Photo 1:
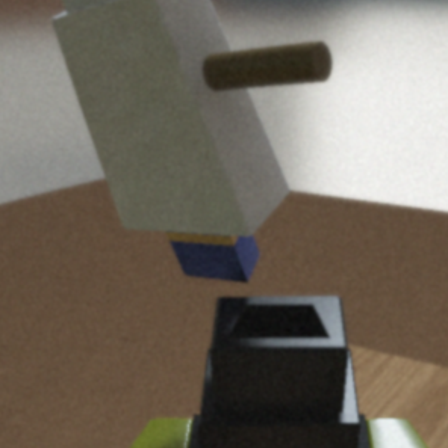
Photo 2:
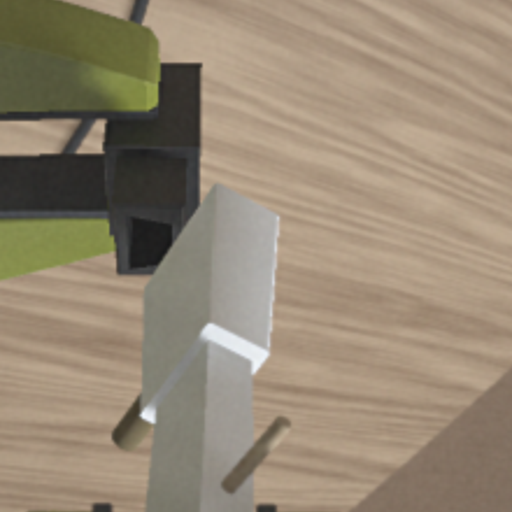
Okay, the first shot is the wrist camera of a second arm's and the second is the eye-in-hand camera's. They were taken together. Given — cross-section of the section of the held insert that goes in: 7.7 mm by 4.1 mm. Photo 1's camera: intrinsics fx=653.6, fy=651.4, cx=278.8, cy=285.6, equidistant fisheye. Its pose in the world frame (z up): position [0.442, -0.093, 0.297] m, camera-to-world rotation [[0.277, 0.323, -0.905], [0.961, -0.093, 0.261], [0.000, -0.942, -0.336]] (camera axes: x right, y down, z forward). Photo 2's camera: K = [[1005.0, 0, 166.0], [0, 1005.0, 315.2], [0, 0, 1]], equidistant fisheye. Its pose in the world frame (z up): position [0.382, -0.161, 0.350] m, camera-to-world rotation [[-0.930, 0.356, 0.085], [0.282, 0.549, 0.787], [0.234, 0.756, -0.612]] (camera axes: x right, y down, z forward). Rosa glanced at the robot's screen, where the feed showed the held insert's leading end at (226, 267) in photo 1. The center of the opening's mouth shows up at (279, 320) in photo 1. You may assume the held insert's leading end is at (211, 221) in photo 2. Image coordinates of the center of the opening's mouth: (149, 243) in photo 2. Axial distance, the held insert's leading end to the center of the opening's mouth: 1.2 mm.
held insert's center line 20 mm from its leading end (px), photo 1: (152, 78)
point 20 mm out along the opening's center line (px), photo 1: (279, 106)
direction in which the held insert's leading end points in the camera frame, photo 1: [0.27, 0.77, 0.57]
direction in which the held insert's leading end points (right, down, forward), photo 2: [0.06, -0.58, 0.81]
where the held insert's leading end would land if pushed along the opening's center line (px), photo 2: (211, 212)
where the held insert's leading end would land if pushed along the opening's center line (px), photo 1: (227, 277)
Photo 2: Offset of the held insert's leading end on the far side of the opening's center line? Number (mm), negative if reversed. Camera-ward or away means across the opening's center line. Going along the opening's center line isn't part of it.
-5.3
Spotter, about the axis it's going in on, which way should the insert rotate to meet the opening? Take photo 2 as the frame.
Counterclockwise
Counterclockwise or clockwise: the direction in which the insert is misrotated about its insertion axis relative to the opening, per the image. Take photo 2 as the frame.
clockwise
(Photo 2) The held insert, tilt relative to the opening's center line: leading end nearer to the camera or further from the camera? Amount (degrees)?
further, 15.7°
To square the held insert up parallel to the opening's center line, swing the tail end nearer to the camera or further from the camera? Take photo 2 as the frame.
further
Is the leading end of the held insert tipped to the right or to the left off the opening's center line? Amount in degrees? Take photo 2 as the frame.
right, 1.8°
